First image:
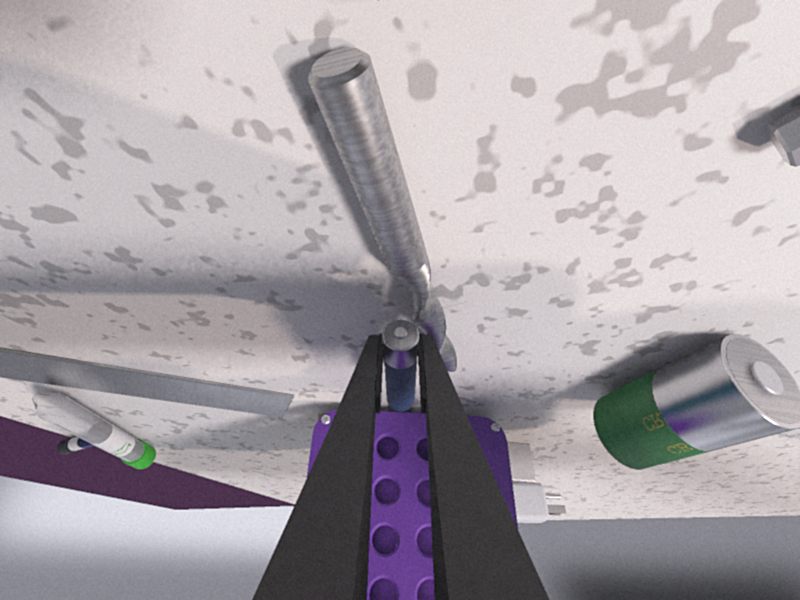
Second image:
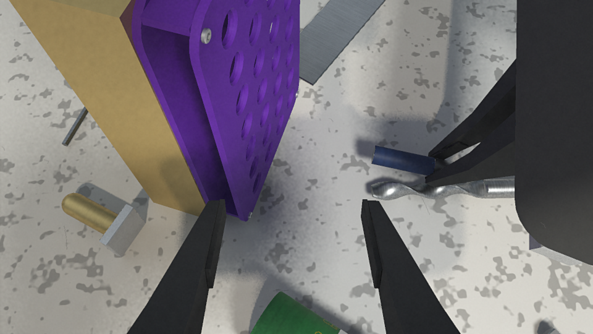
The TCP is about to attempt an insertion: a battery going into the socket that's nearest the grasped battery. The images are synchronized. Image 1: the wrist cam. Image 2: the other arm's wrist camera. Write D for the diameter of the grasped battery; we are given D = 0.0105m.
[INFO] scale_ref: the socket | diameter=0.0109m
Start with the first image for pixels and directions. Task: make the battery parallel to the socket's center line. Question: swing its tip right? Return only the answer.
No

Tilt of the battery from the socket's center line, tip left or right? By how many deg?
6° right

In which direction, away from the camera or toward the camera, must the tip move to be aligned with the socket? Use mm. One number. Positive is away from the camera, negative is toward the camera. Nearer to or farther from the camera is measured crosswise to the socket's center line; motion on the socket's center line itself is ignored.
-3.4

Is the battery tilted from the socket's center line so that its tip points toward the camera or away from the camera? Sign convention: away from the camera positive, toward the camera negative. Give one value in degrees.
-1

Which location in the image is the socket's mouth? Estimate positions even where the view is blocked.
(388, 446)

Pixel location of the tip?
(400, 398)

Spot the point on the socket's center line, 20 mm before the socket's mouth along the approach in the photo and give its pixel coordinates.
(391, 434)

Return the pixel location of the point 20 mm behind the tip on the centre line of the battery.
(400, 373)

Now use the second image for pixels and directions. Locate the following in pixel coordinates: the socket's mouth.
(280, 124)

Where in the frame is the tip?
(372, 154)

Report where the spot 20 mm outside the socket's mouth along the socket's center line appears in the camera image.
(314, 133)

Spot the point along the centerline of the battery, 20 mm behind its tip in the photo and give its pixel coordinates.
(408, 162)

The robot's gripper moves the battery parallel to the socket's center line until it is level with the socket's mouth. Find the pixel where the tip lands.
(279, 128)

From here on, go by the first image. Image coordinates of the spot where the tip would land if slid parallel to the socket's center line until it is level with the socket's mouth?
(389, 439)

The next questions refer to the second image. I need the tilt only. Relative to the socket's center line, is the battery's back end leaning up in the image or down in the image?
Up

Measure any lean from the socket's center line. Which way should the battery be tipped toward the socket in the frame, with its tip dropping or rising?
rising
